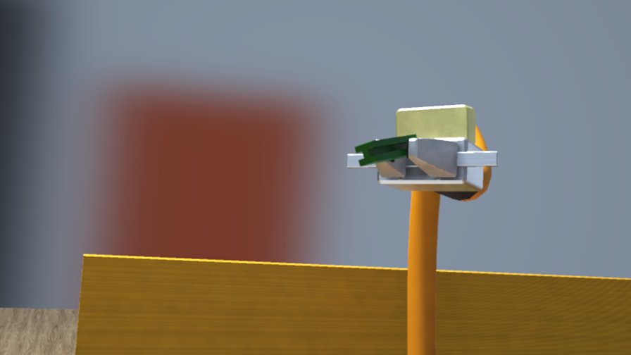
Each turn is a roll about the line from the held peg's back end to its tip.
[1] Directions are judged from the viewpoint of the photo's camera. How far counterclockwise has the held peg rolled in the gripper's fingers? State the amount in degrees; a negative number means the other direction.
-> 15
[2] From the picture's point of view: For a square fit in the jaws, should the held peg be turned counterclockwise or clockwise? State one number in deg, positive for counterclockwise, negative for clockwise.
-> -15
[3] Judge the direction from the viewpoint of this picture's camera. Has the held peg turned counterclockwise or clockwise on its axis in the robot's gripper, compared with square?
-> counterclockwise
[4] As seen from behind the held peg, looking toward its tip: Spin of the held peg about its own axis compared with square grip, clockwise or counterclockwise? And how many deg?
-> clockwise, 15 degrees
